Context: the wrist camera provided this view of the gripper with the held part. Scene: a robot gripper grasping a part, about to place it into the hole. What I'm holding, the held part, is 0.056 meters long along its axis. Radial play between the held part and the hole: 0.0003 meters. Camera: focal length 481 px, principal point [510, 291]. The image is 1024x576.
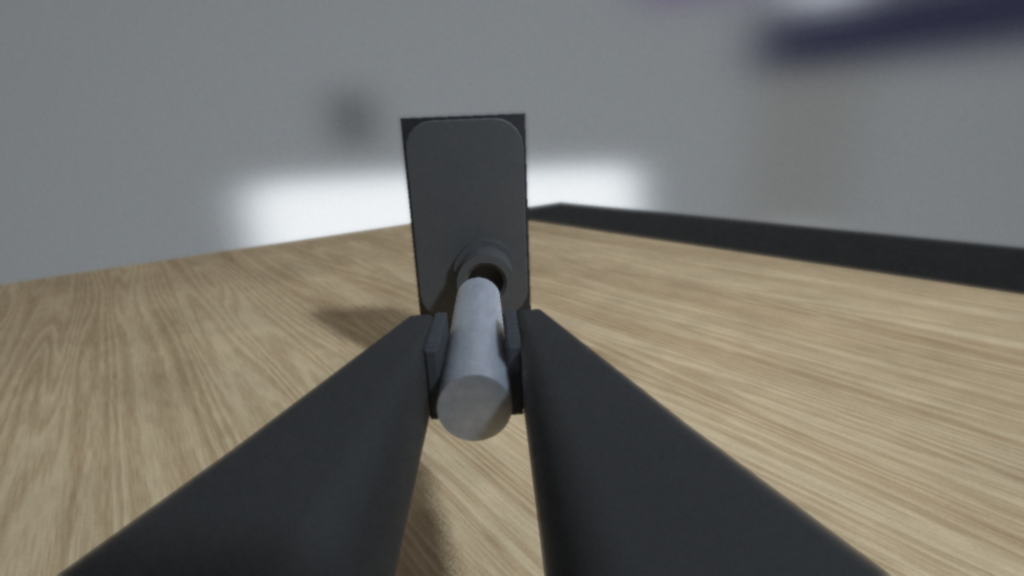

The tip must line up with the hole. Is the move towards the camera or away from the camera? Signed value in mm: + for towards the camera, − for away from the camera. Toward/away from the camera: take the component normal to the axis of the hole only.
-6
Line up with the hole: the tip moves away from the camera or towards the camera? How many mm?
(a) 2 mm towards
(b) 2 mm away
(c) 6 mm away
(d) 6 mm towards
c
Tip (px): [478, 298]
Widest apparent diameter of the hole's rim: 36 px
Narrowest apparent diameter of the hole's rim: 34 px
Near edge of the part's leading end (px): [479, 277]
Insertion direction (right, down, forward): [-0.04, -0.30, 0.95]
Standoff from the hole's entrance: 36 mm
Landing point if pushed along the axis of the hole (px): [480, 265]
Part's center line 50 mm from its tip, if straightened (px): [472, 390]
